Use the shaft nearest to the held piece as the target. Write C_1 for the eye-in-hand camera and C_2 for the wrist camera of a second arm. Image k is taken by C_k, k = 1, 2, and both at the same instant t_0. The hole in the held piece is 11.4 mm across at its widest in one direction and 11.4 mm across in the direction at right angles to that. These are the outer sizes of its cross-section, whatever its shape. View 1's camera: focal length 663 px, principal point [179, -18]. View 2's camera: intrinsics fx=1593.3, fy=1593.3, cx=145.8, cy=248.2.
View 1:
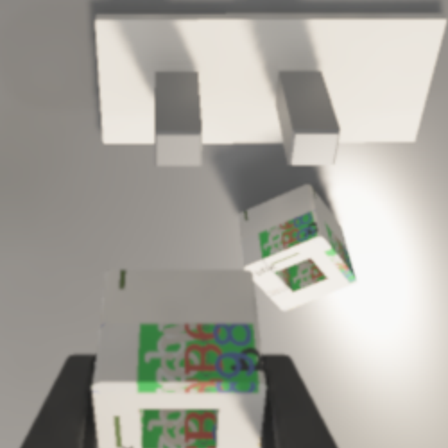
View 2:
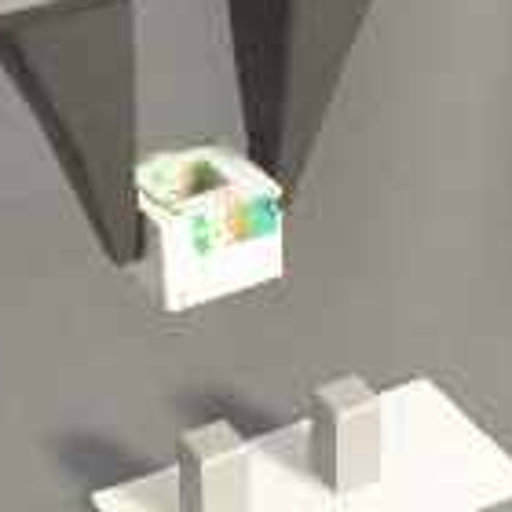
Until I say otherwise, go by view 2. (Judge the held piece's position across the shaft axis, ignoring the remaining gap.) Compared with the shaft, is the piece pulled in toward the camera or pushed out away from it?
Pushed out

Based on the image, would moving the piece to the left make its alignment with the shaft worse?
Yes

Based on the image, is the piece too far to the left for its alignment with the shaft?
Yes

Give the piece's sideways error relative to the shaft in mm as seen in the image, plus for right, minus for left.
-1.8 mm
